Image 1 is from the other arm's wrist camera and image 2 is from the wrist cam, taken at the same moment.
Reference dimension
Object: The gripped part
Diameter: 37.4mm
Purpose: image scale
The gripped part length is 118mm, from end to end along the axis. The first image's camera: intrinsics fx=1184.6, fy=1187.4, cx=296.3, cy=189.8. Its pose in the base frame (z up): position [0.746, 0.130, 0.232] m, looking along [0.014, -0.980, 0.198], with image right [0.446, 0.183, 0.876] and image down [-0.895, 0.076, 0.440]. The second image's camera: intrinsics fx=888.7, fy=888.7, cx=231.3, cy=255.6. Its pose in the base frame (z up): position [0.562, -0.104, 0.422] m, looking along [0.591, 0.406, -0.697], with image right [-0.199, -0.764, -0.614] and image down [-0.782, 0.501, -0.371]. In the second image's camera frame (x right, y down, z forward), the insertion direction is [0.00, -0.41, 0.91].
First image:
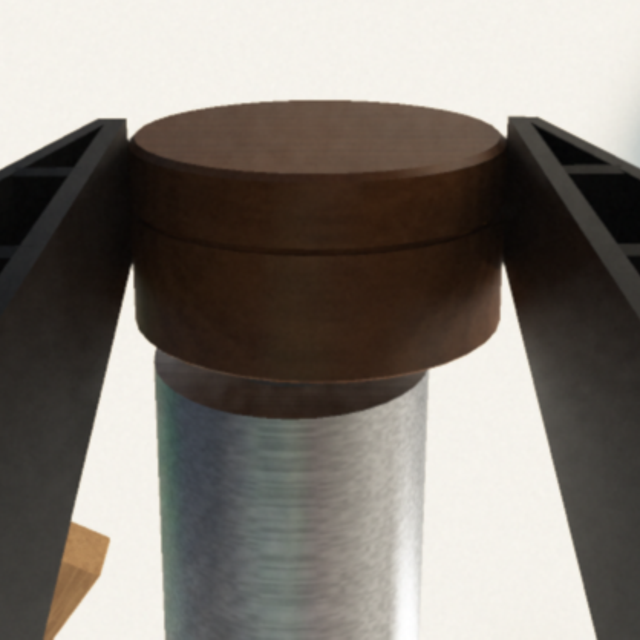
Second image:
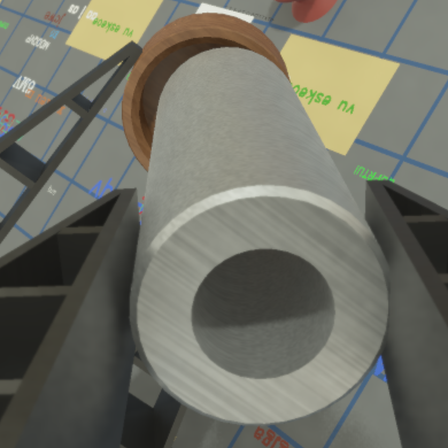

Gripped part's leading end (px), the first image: (291, 352)
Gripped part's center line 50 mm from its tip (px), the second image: (238, 174)
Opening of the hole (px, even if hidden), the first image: (317, 311)
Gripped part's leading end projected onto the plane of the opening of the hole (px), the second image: (228, 112)

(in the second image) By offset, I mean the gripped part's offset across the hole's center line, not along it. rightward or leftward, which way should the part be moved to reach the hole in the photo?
leftward

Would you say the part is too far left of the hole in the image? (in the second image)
No

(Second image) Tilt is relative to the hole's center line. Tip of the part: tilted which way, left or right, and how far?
2° to the left

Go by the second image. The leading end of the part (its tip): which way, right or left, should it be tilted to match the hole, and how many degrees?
Right, 2°
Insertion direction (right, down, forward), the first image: [-0.01, -0.97, -0.25]
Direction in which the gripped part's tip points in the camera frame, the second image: [-0.05, -0.37, 0.93]

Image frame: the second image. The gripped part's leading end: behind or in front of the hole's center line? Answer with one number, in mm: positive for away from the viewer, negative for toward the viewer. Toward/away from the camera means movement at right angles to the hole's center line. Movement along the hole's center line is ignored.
-1.2
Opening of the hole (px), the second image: (208, 115)
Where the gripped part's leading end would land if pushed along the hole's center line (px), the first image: (291, 300)
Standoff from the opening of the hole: 7.4 mm
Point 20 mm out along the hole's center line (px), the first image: (317, 451)
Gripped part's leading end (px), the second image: (228, 119)

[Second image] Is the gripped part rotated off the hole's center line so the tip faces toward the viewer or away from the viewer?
Away
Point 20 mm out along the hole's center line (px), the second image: (207, 136)
